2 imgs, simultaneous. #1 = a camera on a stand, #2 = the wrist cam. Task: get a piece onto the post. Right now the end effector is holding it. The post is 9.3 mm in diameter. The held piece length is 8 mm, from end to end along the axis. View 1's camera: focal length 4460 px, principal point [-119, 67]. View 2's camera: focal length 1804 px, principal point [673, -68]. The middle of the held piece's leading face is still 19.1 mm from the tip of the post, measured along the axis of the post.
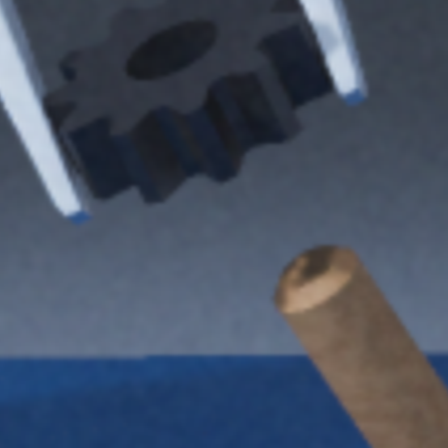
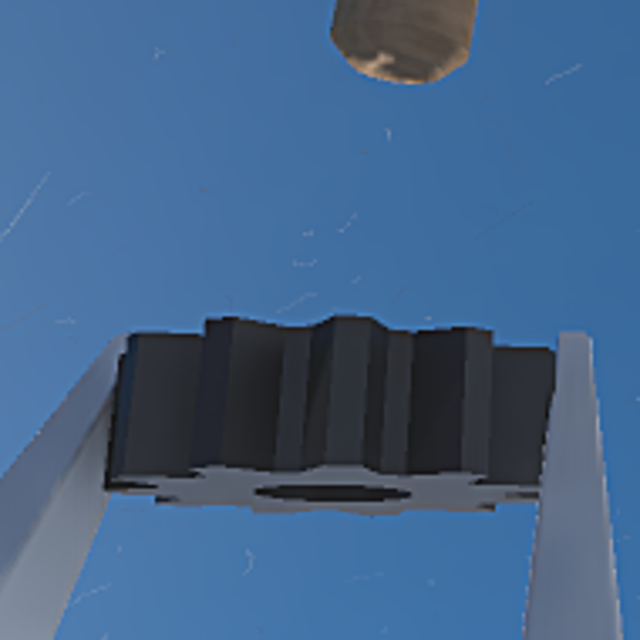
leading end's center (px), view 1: [206, 118]
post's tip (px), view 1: [307, 267]
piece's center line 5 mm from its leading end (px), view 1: [184, 75]
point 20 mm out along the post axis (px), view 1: [201, 110]
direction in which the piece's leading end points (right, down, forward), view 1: [0.44, 0.80, 0.41]
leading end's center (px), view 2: [343, 358]
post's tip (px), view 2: [395, 67]
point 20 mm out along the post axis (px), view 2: [340, 373]
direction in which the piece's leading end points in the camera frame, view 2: [0.00, -0.92, 0.40]
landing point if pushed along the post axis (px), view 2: [395, 67]
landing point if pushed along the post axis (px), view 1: [307, 267]
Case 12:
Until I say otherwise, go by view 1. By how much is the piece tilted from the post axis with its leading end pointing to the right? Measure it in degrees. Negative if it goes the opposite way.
-6
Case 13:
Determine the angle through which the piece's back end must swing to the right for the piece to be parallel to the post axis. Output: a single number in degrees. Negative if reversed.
-6
